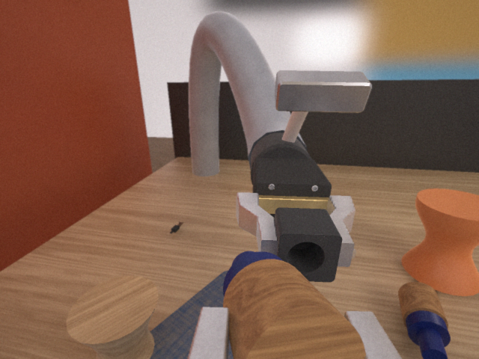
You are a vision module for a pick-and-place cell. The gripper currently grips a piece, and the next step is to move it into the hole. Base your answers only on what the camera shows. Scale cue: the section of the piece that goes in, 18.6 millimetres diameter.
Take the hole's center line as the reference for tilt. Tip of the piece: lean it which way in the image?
Right
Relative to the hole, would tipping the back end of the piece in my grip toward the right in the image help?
No
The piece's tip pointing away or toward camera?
away
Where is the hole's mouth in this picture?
x=305, y=257
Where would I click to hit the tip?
x=247, y=267
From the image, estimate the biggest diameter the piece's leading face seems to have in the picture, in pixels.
33 px
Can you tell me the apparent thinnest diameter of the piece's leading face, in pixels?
30 px
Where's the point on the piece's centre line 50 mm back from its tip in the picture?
x=278, y=323
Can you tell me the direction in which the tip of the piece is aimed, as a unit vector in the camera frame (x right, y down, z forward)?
[-0.19, -0.07, 0.98]
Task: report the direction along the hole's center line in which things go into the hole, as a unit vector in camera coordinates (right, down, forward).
[0.05, -0.37, 0.93]
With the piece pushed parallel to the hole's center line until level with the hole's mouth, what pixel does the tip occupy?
x=248, y=256
